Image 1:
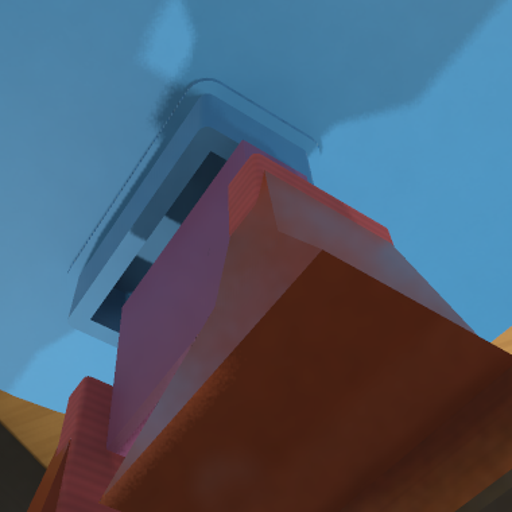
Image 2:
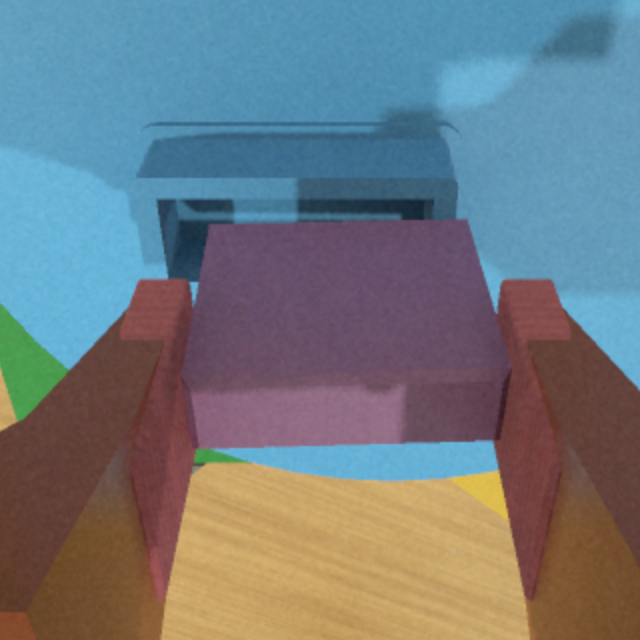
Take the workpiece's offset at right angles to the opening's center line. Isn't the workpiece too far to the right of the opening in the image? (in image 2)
Yes

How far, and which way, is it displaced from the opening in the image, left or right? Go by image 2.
5.8 mm right

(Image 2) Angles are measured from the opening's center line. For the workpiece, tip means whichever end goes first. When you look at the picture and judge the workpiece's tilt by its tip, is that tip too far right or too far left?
The tip is too far left.
